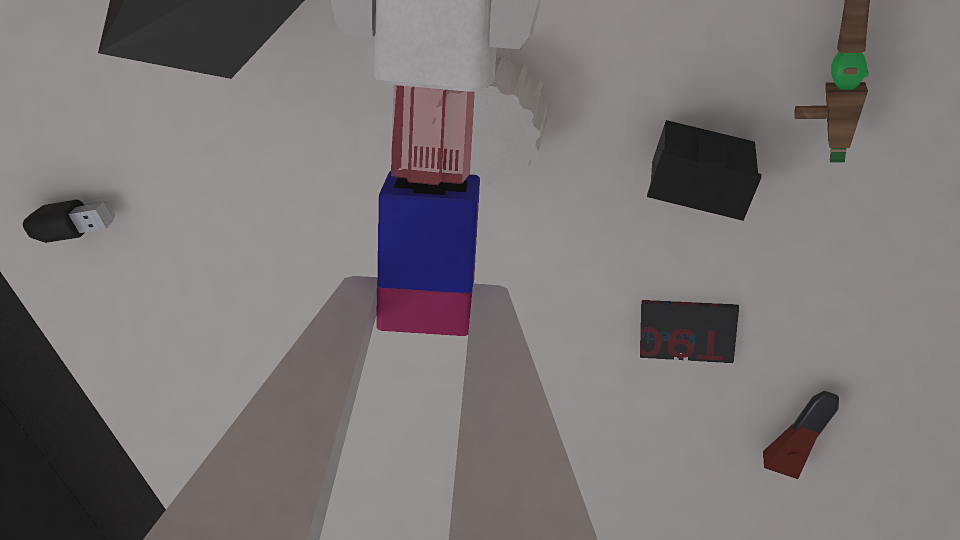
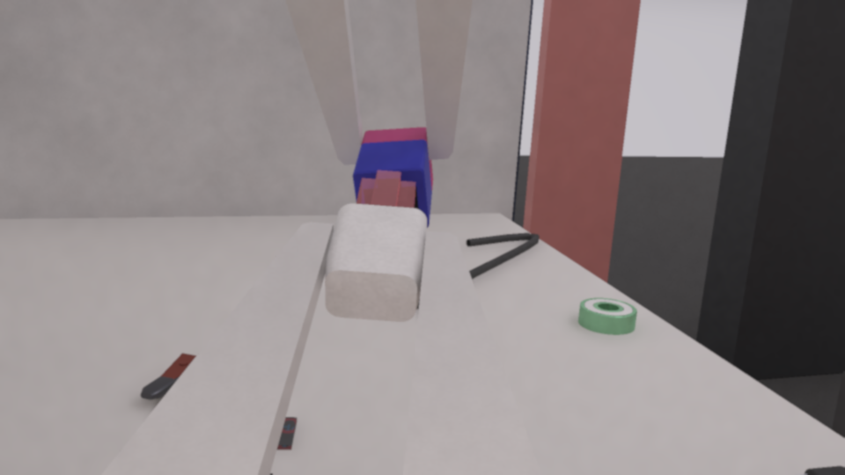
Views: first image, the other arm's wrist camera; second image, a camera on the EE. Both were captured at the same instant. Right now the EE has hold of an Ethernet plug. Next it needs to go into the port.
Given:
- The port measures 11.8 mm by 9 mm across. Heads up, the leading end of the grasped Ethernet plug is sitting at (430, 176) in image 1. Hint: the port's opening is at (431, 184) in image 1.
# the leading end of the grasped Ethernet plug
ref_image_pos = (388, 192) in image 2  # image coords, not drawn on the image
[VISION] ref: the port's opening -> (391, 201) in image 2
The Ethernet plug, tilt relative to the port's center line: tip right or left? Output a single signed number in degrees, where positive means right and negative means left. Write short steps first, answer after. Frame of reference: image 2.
Tip at (388, 192)
30 mm back along its center line: (375, 270)
If it were straight, that would be at (374, 264)
The difference has a component of 1.4 px right
At about 5.33 px/mm, that's 1.4 / 5.33 = 0.3 mm
Its tail end leans asin(0.3 / 30) = 1° that way, so its tip points left
Final answer: -1

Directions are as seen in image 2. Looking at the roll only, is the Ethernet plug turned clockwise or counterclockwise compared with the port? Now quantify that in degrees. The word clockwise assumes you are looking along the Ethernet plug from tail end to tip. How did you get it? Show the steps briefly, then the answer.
Across its tip, its midline runs from (361, 190) to (414, 194)
Matched to the port, that would run from (362, 194) to (414, 191)
So it's rolled about 9° clockwise
Final answer: Clockwise, 9°

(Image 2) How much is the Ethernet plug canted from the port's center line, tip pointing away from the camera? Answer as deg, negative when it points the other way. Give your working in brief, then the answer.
Tip at (388, 192)
30 mm back along its center line: (375, 270)
If it were straight, that would be at (374, 264)
The difference has a component of 5.4 px away from the camera
At about 4.51 px/mm, that's 5.4 / 4.51 = 1.2 mm
Its tail end leans asin(1.2 / 30) = 2° that way, so its tip points toward the camera
Final answer: -2

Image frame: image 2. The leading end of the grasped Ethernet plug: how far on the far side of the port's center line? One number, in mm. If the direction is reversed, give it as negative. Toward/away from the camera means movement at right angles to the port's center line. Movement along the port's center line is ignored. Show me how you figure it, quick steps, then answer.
Image 2: tip at (388, 192), port at (391, 201)
Image 1: tip at (430, 176), port at (431, 184)
Let g be the gap along the axis, d the offset away from image 2's camera, and s the offset to the right in image 2
s ≈ -1.0 mm
In image 2 it looks -1.7 mm out along the axis: 0.46 g + 0.89 d = -1.7
In image 1 it looks 1.2 mm out along the axis: 0.96 g + 0.27 d + 0.1 s = 1.2
Solving: g = 2.2 mm, d = -3.1 mm
Final answer: -3.1
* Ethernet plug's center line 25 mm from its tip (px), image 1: (437, 17)
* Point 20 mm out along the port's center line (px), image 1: (436, 62)
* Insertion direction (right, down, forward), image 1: [-0.06, 0.93, 0.37]
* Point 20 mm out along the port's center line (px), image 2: (383, 246)
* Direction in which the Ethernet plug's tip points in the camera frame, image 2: [0.05, -0.53, 0.85]
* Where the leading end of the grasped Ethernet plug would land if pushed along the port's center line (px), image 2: (389, 188)
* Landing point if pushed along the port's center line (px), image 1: (430, 189)
